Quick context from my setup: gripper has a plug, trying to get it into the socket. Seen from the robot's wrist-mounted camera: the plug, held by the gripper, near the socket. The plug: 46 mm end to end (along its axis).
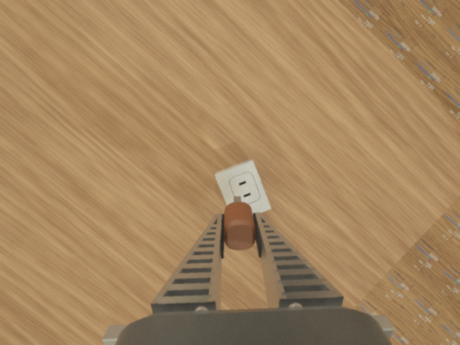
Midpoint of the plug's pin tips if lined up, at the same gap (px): [247, 194]
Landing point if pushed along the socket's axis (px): [235, 197]
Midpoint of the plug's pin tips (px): [237, 203]
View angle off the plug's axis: 30°

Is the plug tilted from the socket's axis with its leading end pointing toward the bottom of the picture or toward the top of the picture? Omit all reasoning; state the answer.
Up

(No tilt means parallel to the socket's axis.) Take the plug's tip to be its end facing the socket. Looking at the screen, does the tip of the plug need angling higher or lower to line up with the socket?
Lower
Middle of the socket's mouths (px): [244, 189]

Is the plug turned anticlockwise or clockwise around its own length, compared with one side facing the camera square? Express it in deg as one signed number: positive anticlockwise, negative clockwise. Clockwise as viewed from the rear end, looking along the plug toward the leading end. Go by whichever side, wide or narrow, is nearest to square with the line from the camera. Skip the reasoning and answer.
-3
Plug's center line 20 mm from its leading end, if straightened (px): [238, 208]

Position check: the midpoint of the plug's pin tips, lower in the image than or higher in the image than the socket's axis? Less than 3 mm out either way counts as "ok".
Lower

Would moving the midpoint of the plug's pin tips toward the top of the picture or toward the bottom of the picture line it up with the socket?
Up
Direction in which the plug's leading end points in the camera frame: [-0.02, -0.37, 0.93]

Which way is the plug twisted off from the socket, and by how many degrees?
Clockwise, 19°

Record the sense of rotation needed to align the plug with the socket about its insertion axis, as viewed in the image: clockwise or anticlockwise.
anticlockwise

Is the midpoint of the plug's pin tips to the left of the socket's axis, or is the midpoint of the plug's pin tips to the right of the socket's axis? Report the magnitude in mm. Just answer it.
8.9 mm left

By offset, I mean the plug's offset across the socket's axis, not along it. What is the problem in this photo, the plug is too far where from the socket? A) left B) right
A
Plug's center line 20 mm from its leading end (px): [238, 216]
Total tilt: 17°
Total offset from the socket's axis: 11.9 mm
